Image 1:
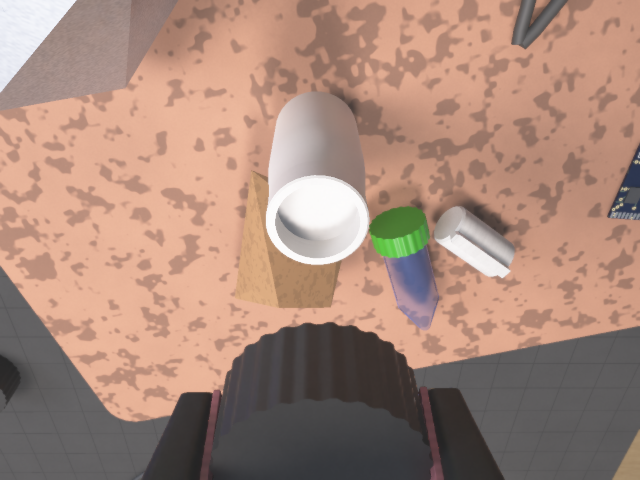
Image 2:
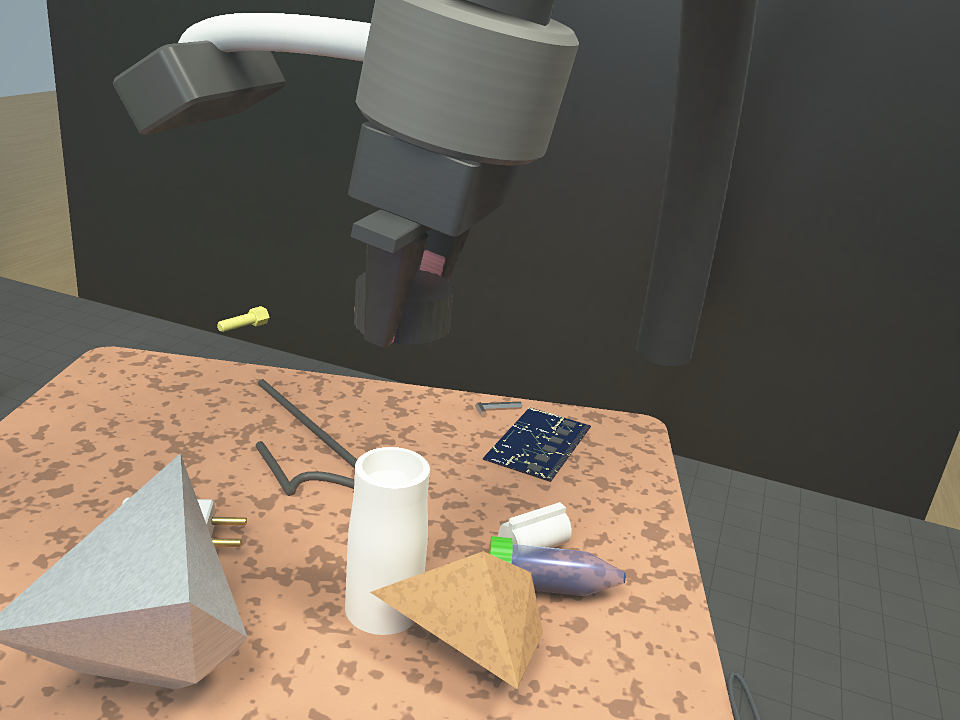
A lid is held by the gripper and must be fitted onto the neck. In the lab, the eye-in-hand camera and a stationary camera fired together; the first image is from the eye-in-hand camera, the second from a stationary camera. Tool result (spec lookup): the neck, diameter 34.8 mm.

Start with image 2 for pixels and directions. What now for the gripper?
It's lined up and straight, so slide it straight on.
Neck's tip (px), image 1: [317, 223]
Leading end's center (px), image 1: [320, 394]
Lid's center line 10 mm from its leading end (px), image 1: [320, 433]
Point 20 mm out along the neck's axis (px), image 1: [318, 257]
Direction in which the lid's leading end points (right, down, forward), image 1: [-0.01, -0.54, 0.84]
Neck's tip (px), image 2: [392, 465]
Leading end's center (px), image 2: [402, 324]
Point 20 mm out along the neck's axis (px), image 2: [395, 428]
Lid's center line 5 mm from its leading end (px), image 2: [403, 313]
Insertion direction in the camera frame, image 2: [-0.10, 0.90, 0.43]
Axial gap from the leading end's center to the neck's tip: 72.0 mm
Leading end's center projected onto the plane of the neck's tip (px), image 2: [392, 465]
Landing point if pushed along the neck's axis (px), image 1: [317, 223]
